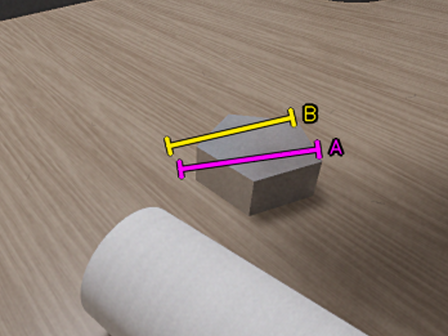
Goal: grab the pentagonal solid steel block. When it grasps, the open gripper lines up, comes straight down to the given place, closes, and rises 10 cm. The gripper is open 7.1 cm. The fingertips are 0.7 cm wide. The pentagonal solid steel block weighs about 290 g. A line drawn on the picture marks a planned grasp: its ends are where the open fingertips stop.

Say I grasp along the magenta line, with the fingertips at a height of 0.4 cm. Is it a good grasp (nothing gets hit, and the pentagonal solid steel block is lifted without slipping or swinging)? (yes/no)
yes
